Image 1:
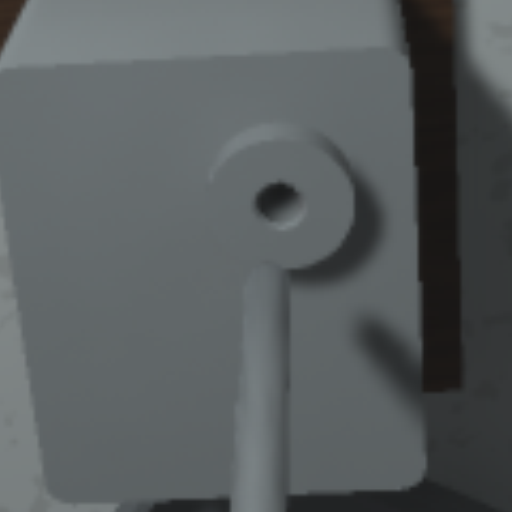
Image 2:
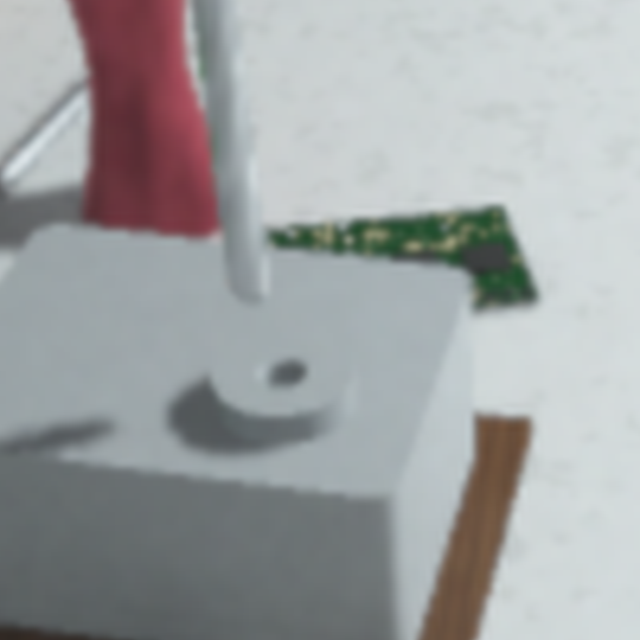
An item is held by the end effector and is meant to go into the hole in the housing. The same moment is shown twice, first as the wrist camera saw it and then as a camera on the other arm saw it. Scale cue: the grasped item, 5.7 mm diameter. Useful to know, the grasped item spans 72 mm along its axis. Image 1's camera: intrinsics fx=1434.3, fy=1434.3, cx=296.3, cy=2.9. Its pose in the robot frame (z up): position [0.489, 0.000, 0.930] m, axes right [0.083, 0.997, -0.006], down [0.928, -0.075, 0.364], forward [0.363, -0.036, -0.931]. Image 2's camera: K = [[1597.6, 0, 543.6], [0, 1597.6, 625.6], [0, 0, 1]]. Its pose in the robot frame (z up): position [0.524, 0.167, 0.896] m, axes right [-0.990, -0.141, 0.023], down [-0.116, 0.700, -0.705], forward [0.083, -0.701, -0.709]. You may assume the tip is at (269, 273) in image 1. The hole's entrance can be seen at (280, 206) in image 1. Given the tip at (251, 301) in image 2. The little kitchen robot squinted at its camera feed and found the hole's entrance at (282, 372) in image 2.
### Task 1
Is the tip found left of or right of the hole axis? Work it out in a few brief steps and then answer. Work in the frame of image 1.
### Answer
Tip at (269, 273), hole at (280, 206)
Gap along the axis ≈ 10.4 mm
Pushed straight in, it lands at (271, 232)
Its miss has a component of 8.4 px left
Scale that way ≈ 7.42 px/mm
Offset = 8.4 / 7.42 = 1.1 mm
Final answer: Left

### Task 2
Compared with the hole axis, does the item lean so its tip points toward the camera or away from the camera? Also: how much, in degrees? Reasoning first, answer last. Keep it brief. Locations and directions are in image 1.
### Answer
Tip at (269, 273)
30 mm back along its center line: (262, 421)
If it were straight, that would be at (262, 421)
The difference has a component of 0.0 px toward the camera
At about 7.55 px/mm, that's 0.0 / 7.55 = 0.0 mm
Its back end leans asin(0.0 / 30) = 0° that way
Final answer: 0°

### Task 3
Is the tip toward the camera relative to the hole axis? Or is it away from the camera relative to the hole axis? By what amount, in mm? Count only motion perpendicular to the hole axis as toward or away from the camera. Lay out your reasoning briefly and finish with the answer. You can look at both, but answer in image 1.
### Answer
Image 1: tip at (269, 273), hole at (280, 206)
Image 2: tip at (251, 301), hole at (282, 372)
Let g be the gap along the axis, d the offset away from image 1's camera, and s the offset to the right in image 1
s ≈ -1.1 mm
In image 1 it looks 8.6 mm out along the axis: 0.49 g + 0.87 d + 0.01 s = 8.6
In image 2 it looks 10.0 mm out along the axis: 0.81 g + 0.25 d - 0.53 s = 10.0
Solving: g = 10.4 mm, d = 4.1 mm
Final answer: Away, 4.1 mm
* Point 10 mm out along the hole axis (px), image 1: (279, 244)
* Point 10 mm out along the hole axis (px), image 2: (276, 313)
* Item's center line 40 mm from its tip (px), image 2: (215, 19)
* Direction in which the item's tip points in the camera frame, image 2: [-0.02, 0.71, 0.71]
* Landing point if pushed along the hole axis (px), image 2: (259, 363)

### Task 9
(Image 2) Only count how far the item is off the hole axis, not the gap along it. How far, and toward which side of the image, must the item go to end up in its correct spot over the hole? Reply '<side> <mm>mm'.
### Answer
right 3.2mm
